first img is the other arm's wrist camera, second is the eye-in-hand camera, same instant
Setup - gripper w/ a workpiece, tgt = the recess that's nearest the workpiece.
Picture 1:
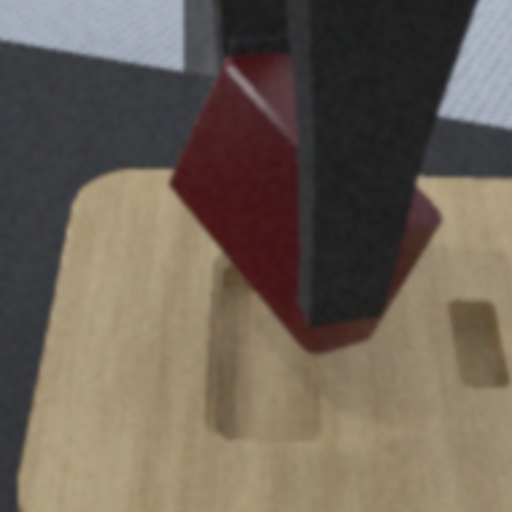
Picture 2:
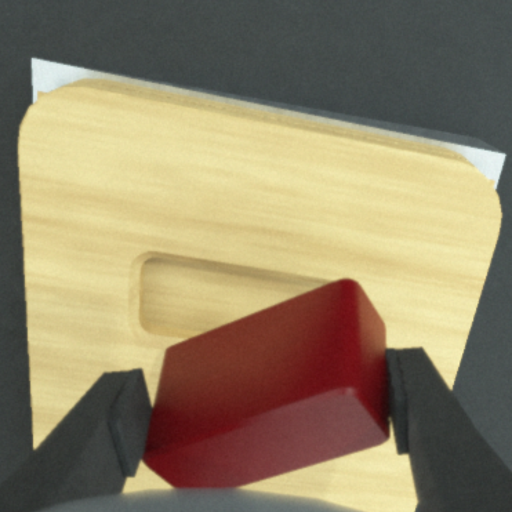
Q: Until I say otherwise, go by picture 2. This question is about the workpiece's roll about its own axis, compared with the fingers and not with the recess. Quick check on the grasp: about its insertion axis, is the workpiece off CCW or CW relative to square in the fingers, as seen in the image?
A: CCW

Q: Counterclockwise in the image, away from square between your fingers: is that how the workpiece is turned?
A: Yes

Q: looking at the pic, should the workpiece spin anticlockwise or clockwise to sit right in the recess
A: clockwise

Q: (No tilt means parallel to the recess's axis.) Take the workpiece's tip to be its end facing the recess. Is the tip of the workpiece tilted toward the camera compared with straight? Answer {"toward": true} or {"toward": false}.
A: {"toward": true}

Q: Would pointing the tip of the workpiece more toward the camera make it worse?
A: Yes

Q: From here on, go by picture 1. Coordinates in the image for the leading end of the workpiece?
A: [266, 259]

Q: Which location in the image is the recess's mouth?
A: [269, 337]

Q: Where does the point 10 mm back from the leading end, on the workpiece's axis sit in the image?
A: [288, 219]

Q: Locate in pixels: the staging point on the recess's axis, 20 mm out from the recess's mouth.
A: [273, 252]

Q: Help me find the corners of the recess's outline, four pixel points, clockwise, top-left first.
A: [223, 255], [315, 257], [322, 434], [214, 432]

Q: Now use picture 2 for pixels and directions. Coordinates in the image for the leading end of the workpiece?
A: [273, 339]

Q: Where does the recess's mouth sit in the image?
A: [245, 314]

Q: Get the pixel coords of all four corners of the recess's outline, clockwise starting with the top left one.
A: [139, 257], [355, 292], [340, 364], [136, 335]

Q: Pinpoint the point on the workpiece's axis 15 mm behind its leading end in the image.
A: [268, 393]

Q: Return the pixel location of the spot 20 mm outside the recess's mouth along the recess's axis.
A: [240, 352]

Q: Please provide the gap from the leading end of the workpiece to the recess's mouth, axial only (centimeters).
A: 1.32

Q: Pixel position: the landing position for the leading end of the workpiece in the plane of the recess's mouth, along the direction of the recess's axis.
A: [274, 314]

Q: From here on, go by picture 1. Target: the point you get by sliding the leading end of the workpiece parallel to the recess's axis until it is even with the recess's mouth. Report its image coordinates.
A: [264, 314]

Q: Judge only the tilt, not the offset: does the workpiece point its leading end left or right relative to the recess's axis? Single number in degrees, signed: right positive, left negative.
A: -21
